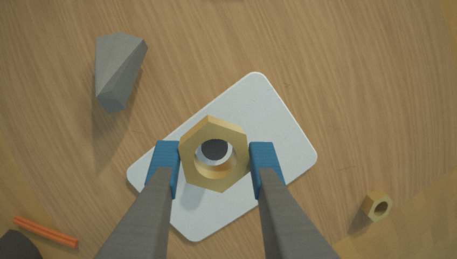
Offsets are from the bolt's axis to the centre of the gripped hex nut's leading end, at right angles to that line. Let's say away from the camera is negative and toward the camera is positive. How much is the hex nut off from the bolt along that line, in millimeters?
+13 mm
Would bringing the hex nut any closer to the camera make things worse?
Yes
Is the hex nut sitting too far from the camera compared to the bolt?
No
